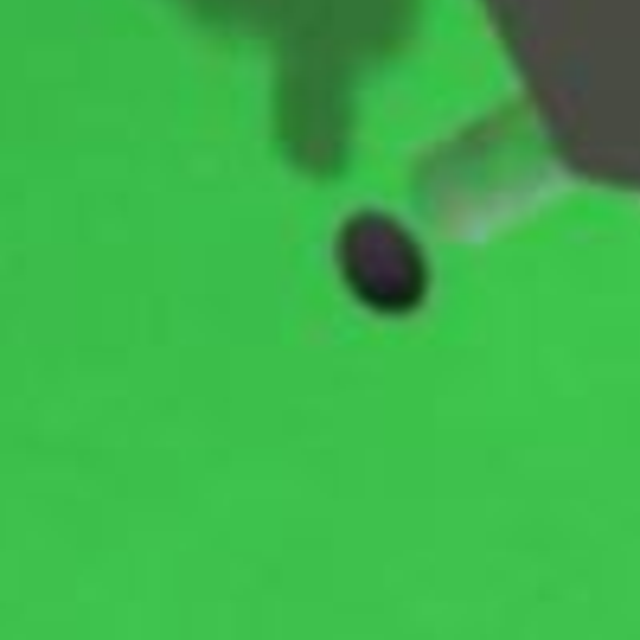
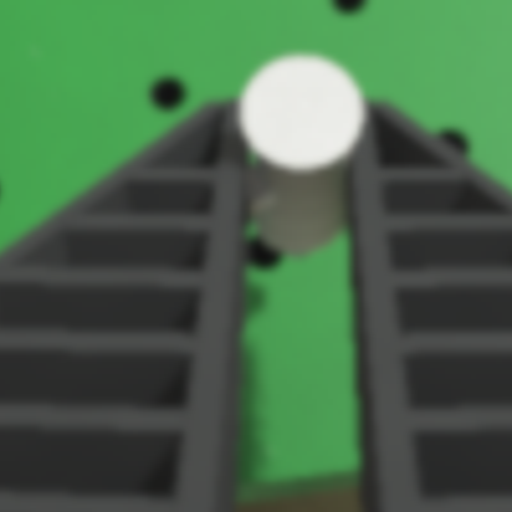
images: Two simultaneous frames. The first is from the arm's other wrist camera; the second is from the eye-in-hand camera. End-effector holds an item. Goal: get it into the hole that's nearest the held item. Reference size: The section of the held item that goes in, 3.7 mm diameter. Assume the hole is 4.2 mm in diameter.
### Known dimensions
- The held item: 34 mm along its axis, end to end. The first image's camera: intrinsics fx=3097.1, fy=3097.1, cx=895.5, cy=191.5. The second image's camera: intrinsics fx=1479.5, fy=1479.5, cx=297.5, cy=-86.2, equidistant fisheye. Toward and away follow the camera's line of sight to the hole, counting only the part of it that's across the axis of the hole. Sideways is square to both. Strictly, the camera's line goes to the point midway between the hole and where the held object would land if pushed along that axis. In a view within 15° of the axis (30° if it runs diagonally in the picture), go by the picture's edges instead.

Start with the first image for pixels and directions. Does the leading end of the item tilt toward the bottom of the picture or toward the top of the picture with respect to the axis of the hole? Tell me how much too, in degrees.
0°
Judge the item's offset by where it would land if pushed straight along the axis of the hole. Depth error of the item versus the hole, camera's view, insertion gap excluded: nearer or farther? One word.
nearer
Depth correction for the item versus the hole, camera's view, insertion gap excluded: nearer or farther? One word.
farther
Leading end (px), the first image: [448, 197]
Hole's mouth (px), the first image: [383, 263]
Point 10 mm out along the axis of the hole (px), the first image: [545, 165]
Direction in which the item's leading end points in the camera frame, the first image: [-0.69, 0.37, 0.62]
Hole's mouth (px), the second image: [264, 251]
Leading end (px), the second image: [298, 241]
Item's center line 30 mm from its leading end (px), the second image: [301, 132]
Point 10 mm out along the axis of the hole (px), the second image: [263, 222]
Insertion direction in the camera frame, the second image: [-0.01, 0.51, 0.86]
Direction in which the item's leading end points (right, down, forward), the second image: [-0.01, 0.51, 0.86]
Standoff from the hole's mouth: 8.7 mm
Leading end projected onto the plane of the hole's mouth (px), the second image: [297, 265]
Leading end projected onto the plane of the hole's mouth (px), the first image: [307, 284]
